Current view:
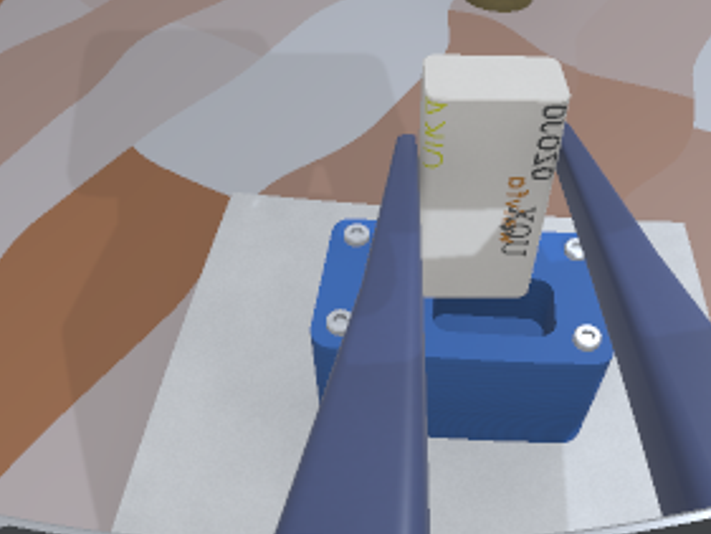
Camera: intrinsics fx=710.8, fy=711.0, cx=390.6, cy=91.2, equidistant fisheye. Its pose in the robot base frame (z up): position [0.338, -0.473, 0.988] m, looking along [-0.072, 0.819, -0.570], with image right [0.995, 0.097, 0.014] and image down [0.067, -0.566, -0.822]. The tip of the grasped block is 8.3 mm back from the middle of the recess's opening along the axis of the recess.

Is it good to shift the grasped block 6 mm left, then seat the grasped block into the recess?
Not yet. That move goes the wrong way. Turn the grasped block 5° clockwise, as seen from its rear end. Move the grasped block 6 mm right. Then slide it straight in.

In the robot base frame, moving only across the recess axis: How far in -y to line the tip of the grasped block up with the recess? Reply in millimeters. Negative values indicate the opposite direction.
0

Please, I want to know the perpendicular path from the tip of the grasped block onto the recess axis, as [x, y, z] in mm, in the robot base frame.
[5.6, -0.3, 0.0]

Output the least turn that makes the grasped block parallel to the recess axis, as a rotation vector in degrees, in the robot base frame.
[-1, 0, 0]

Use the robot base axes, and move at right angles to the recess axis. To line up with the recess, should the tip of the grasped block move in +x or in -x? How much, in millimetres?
6 mm +x

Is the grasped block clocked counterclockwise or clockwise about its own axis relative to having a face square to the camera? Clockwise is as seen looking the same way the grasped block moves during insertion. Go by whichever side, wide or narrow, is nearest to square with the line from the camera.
Counterclockwise

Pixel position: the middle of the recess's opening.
(494, 304)

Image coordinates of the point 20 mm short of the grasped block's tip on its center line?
(480, 197)

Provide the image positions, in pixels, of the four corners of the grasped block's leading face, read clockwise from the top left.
(412, 250), (521, 250), (528, 297), (413, 298)

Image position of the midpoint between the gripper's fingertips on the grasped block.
(483, 141)

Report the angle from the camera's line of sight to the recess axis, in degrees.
39

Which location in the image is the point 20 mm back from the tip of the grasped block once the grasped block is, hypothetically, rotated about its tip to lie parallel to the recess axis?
(480, 195)

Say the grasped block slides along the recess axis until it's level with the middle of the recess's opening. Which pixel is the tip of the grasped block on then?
(465, 301)
